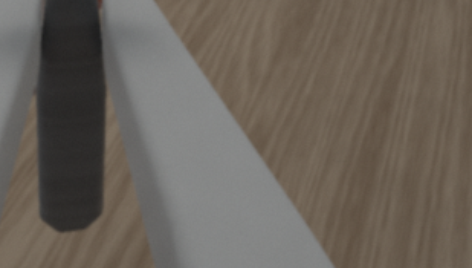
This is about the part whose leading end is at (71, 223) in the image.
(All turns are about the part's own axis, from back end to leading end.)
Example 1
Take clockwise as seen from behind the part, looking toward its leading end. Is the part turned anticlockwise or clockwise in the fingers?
anticlockwise

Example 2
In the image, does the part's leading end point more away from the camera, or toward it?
away
